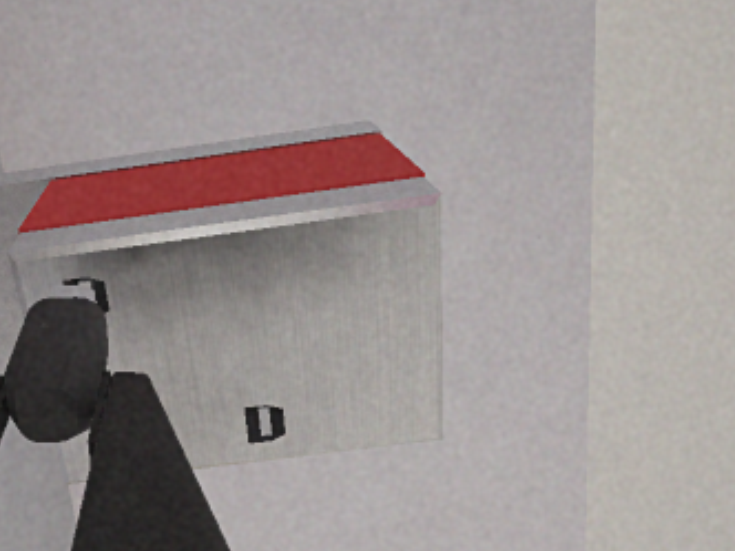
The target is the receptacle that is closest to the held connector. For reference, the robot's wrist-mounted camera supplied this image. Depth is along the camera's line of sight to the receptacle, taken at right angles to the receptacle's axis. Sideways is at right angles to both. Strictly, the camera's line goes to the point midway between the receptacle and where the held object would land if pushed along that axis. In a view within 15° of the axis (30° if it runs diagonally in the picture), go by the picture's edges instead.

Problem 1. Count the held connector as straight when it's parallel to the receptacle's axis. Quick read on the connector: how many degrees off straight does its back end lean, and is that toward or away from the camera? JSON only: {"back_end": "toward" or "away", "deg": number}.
{"back_end": "away", "deg": 2}

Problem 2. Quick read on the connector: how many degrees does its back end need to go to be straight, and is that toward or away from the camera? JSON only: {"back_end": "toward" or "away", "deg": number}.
{"back_end": "toward", "deg": 2}

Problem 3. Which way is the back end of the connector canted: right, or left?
It's canted right.

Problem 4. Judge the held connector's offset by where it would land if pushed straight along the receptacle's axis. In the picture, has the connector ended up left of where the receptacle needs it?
Yes

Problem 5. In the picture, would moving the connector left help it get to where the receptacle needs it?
No

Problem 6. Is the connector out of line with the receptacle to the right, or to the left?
left

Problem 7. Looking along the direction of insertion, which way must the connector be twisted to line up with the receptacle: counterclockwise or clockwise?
counterclockwise

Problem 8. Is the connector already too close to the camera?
Yes
